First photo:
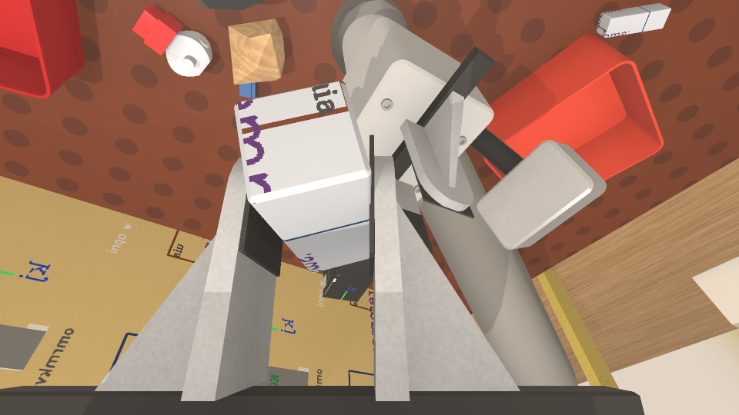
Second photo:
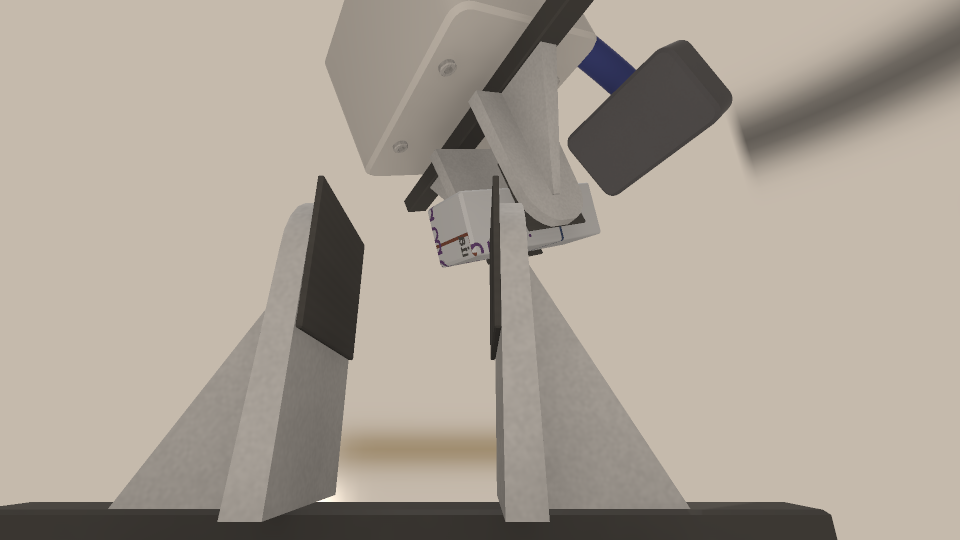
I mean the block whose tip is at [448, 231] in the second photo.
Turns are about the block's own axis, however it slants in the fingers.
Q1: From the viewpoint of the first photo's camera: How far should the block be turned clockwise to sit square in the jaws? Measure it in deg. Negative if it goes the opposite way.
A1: 15
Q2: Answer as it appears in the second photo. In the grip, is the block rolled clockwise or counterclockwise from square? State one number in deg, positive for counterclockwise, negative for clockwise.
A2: -15
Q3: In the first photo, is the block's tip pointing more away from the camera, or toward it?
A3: away
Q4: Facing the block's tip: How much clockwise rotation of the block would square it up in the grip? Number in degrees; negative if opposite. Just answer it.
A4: -15
